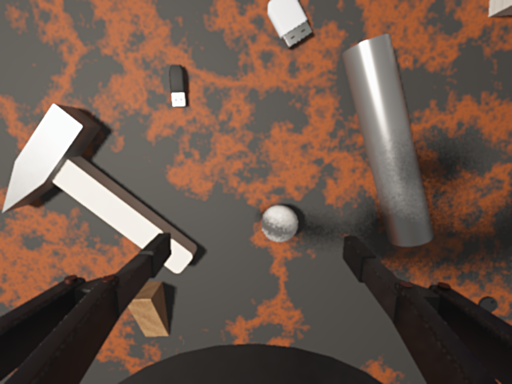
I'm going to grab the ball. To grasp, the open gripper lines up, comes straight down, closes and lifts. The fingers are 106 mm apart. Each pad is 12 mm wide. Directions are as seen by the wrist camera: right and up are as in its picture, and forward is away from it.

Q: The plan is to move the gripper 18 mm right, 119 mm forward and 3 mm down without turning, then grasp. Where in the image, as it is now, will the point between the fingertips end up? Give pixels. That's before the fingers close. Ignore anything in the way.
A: [273, 227]

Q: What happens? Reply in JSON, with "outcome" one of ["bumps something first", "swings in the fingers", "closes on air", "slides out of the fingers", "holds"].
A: {"outcome": "holds"}
